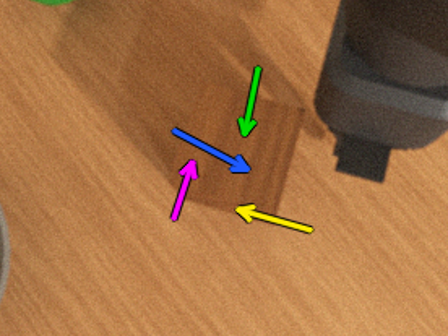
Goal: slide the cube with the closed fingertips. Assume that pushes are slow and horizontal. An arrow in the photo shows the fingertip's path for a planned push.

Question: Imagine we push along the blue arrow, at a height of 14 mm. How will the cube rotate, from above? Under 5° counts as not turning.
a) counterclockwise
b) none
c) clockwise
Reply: b
